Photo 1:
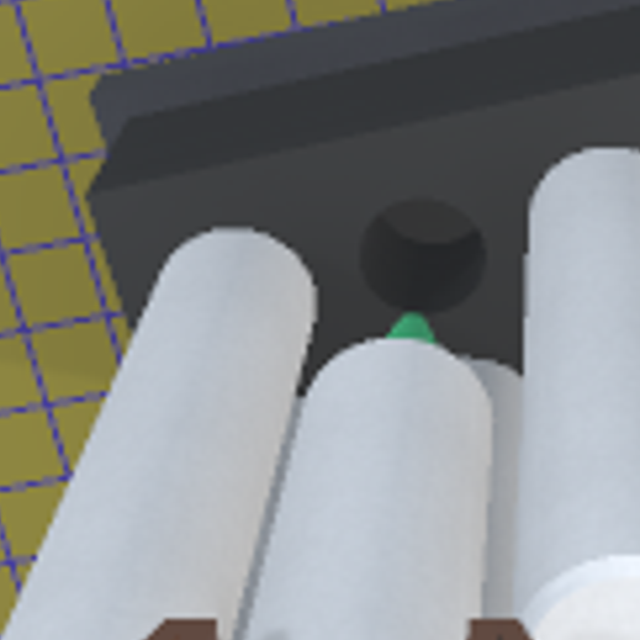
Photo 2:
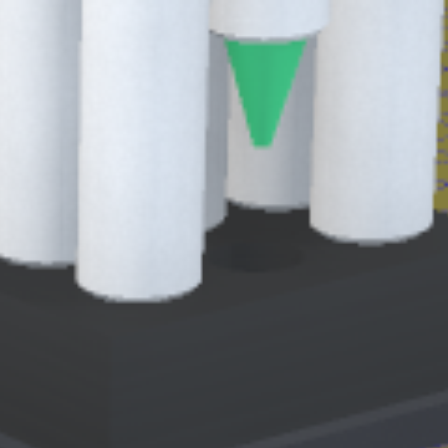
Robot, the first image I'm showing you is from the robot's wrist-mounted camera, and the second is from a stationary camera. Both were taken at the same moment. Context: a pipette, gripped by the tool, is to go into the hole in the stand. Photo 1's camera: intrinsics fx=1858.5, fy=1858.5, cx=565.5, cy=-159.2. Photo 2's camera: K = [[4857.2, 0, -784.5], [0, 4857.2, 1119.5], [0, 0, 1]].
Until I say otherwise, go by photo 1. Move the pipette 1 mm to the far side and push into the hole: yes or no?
Yes. It's already straight, so go ahead.
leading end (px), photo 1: (413, 324)
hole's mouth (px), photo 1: (422, 257)
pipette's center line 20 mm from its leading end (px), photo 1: (394, 443)
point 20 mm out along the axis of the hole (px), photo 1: (406, 358)
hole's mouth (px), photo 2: (256, 256)
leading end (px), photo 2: (261, 145)
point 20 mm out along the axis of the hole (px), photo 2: (261, 113)
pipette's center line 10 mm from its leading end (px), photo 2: (264, 72)
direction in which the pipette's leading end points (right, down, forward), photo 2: [0.06, 0.88, 0.46]
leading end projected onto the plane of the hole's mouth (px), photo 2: (257, 259)
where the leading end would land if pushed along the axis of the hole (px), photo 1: (425, 246)
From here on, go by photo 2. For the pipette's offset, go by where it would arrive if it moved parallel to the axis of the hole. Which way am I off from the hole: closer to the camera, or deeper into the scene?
Closer to the camera.
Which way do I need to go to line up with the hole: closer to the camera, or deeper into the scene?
Deeper into the scene.
